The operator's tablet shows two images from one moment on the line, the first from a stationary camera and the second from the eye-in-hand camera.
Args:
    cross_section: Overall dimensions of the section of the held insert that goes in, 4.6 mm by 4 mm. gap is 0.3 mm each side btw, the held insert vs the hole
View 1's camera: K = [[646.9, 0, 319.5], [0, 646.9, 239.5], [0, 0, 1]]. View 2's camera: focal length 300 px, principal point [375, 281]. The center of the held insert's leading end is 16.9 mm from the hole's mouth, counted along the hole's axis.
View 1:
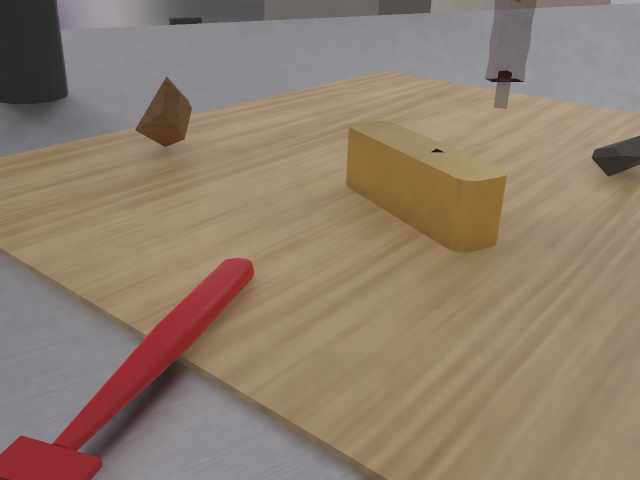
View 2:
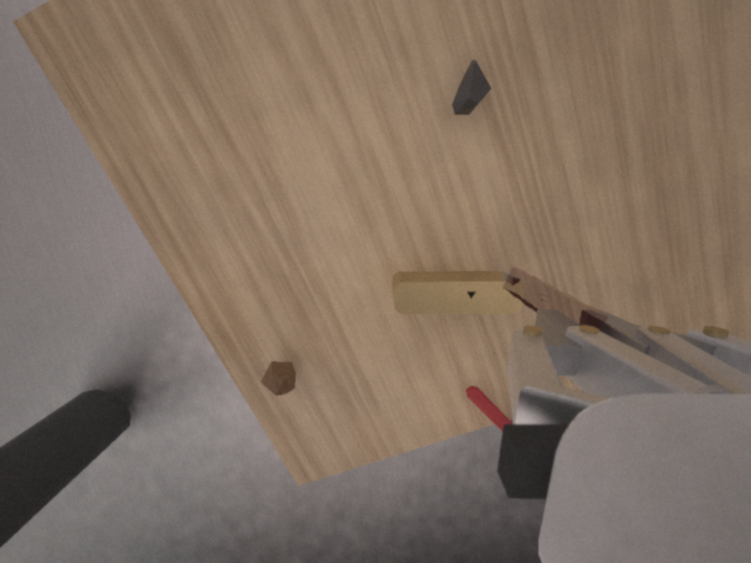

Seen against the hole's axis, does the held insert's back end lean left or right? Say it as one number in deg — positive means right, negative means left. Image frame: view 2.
0

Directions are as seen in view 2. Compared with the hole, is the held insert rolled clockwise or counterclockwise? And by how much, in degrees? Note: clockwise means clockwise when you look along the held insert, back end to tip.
Unclear from this view: somewhere between 42° clockwise and 14° clockwise. I'd look again from closer, or from another side.

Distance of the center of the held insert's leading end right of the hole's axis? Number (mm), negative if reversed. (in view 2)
11.4

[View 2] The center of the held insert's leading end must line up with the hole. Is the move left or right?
Left

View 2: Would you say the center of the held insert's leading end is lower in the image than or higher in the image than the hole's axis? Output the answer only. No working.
Higher

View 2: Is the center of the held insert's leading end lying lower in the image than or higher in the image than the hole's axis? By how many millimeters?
16.5 mm higher
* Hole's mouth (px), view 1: [437, 151]
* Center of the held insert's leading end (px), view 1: [500, 107]
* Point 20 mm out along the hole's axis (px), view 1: [443, 96]
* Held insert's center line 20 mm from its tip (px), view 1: [508, 48]
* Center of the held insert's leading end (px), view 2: [505, 274]
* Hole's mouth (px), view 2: [471, 294]
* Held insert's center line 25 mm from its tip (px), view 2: [527, 288]
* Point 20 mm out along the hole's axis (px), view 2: [482, 306]
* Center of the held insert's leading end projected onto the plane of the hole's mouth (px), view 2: [493, 267]
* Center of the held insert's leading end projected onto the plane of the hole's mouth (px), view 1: [493, 154]
